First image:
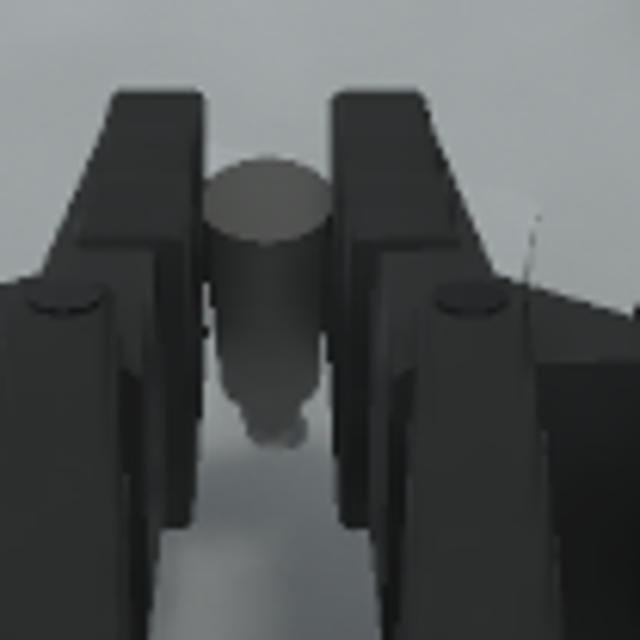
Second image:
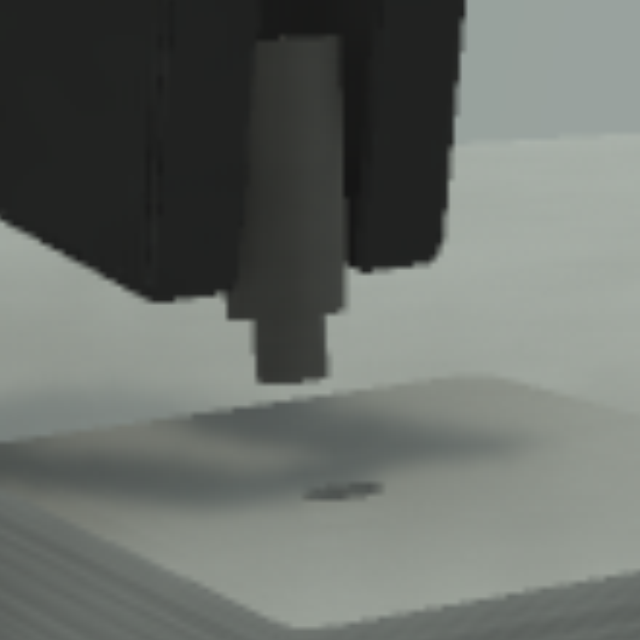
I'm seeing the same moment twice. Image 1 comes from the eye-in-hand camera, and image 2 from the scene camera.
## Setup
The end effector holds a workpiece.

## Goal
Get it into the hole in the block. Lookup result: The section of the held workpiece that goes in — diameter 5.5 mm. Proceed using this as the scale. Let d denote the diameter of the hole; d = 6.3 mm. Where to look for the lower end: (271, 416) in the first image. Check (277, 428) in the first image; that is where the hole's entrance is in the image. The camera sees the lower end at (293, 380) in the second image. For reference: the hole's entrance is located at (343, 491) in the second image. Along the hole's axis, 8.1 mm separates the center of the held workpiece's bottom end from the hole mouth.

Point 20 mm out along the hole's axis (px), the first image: (282, 274)
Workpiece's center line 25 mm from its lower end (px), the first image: (266, 212)
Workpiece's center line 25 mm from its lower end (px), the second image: (267, 59)
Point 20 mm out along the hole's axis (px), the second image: (320, 233)
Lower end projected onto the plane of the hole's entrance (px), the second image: (302, 482)
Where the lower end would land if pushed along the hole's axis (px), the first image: (268, 476)
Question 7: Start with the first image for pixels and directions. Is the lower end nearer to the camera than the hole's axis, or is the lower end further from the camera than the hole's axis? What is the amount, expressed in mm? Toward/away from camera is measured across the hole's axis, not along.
Nearer, 6.7 mm
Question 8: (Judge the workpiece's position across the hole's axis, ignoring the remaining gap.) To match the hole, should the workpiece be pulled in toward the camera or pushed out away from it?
Pushed out
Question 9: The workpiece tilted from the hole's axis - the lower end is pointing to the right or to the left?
Right
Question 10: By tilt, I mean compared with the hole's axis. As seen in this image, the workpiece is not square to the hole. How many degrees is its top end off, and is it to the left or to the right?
2 degrees, to the left
